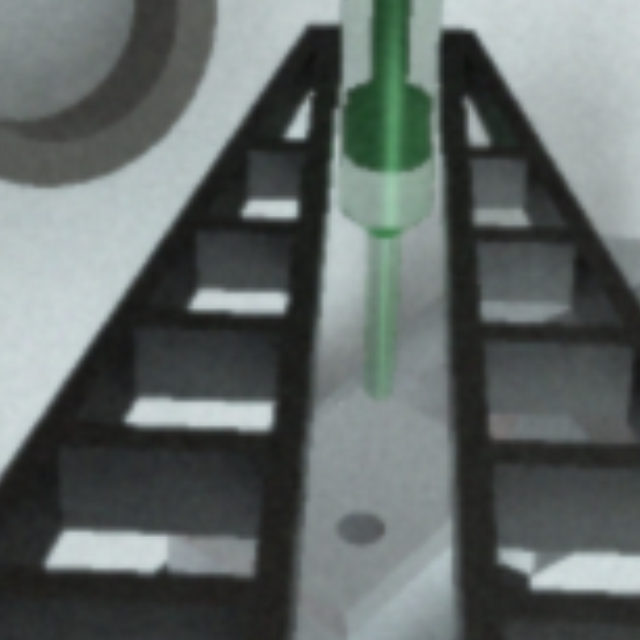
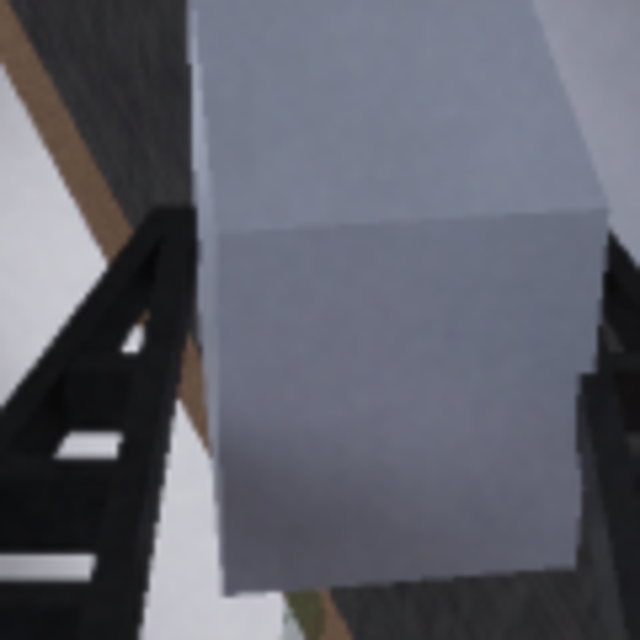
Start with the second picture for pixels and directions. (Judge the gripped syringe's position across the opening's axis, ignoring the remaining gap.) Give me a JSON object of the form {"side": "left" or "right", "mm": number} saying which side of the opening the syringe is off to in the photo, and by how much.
{"side": "left", "mm": 1.0}

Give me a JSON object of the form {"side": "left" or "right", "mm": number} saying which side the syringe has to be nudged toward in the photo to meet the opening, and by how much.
{"side": "right", "mm": 1.0}

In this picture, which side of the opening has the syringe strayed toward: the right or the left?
It has strayed toward the left.

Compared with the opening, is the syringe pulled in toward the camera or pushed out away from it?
Pushed out

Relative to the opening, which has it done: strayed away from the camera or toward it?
away
